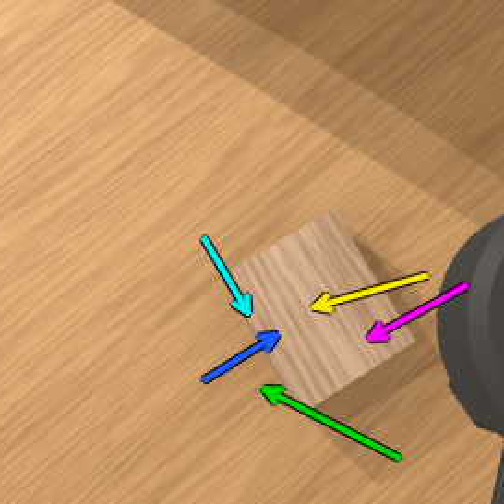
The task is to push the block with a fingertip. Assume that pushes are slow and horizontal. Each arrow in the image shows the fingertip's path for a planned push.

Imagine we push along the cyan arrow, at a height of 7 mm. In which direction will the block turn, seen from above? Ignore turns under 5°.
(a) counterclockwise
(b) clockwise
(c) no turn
a
